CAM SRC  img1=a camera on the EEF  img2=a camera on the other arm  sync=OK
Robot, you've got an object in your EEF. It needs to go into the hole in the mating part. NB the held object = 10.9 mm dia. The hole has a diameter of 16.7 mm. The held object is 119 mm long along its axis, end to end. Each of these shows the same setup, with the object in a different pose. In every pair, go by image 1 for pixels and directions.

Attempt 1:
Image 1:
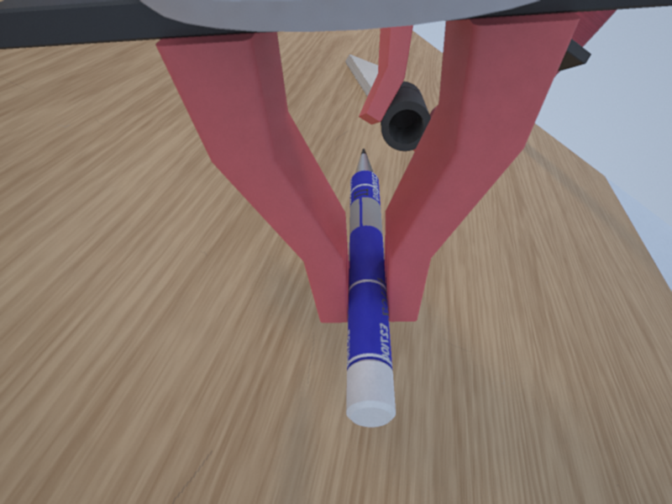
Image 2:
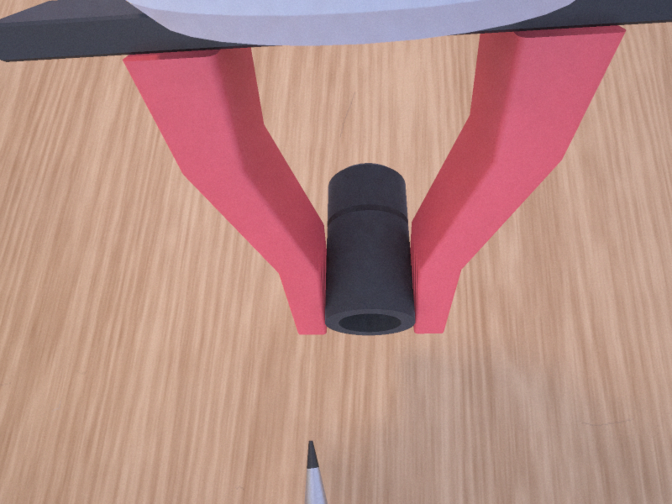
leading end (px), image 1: (363, 149)
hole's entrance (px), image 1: (406, 127)

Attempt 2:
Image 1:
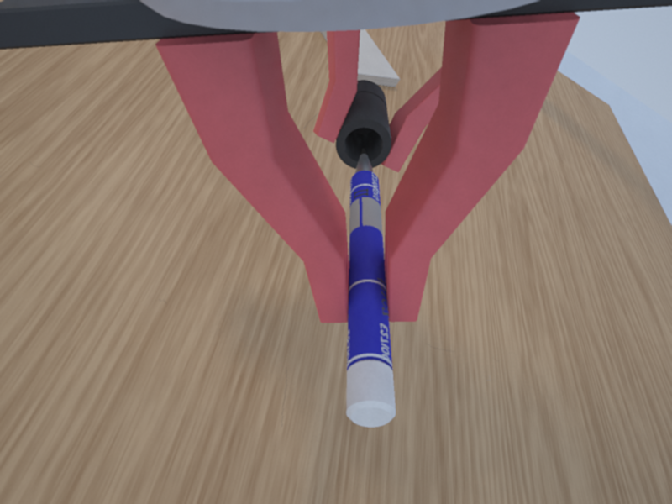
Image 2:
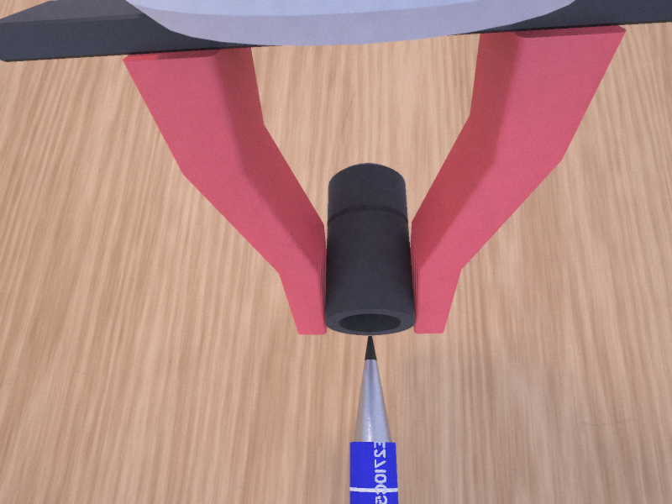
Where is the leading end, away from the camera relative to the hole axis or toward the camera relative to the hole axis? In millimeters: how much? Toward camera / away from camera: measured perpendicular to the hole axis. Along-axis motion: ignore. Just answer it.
0.0 mm
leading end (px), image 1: (363, 149)
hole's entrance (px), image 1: (363, 145)

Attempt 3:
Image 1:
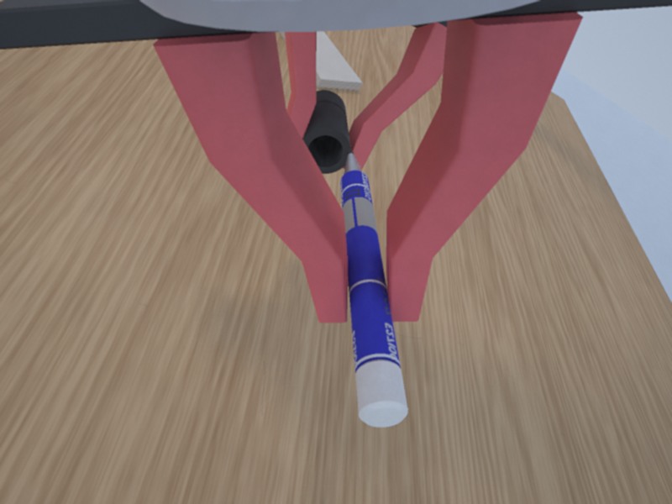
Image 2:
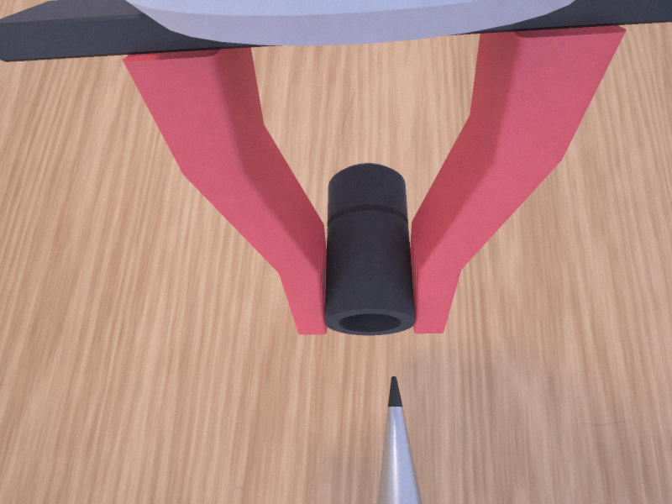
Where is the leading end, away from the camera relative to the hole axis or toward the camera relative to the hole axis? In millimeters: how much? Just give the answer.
toward, 9.2 mm
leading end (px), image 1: (350, 149)
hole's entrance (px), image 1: (325, 151)

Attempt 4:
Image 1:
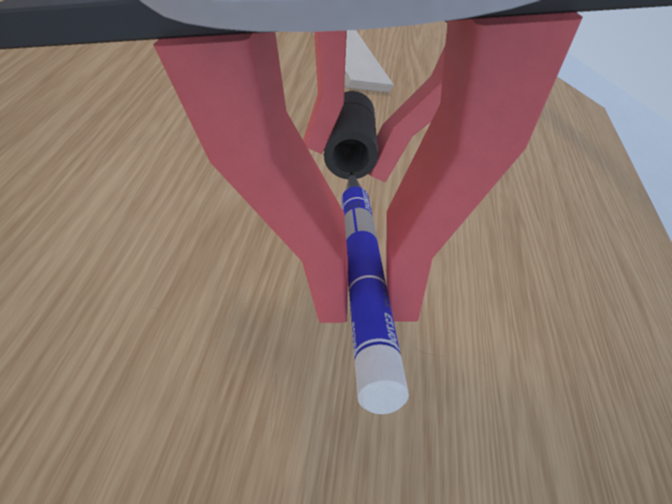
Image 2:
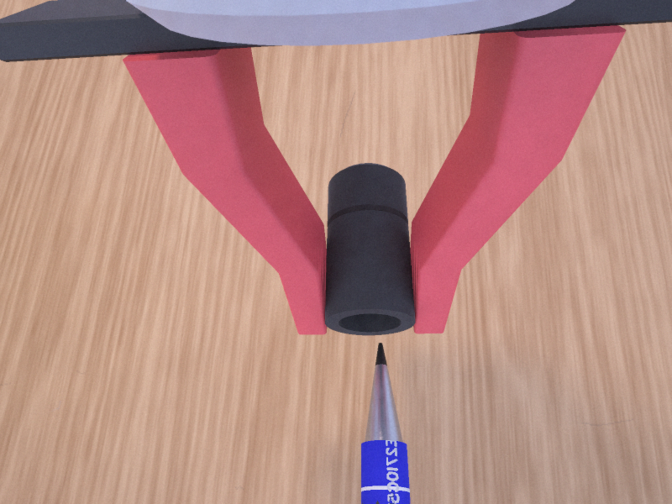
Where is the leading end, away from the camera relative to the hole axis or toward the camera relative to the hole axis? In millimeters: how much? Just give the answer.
away, 5.6 mm
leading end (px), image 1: (351, 172)
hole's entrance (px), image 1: (350, 156)

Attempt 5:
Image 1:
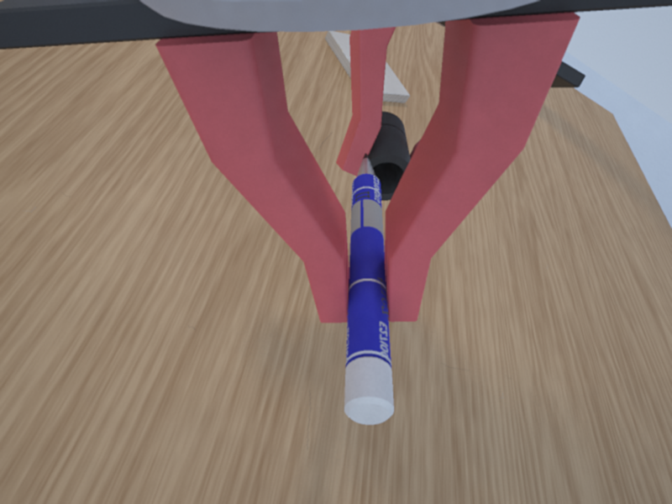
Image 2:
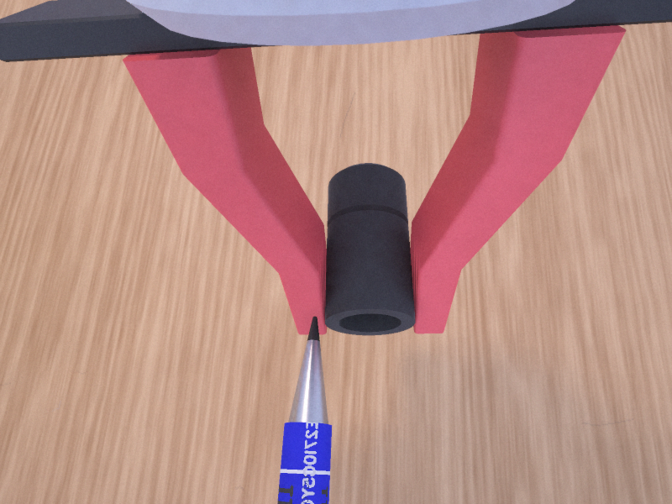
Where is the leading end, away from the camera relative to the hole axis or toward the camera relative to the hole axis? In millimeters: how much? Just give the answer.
toward, 13.2 mm
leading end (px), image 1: (365, 154)
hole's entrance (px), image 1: (386, 178)

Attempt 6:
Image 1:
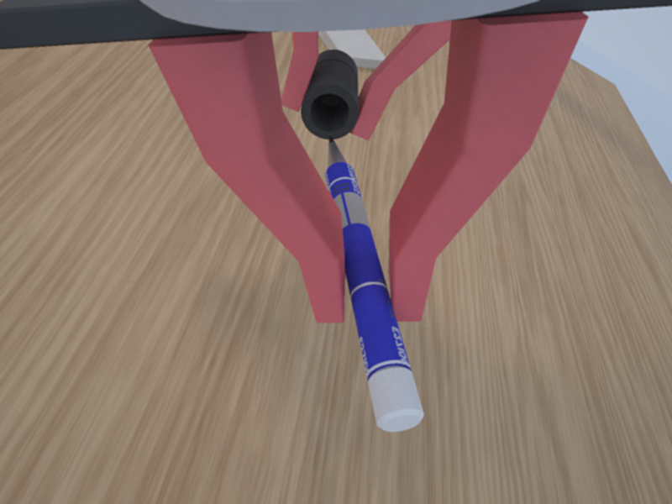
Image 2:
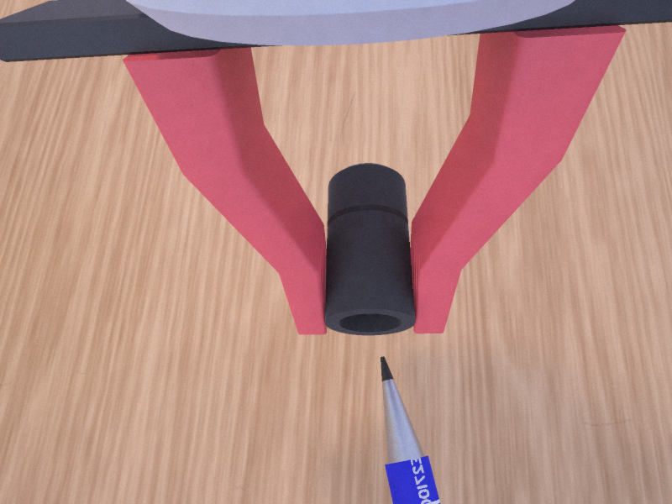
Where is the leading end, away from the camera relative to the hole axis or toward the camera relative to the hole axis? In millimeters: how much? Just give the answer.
away, 6.7 mm
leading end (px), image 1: (330, 137)
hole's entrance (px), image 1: (329, 113)
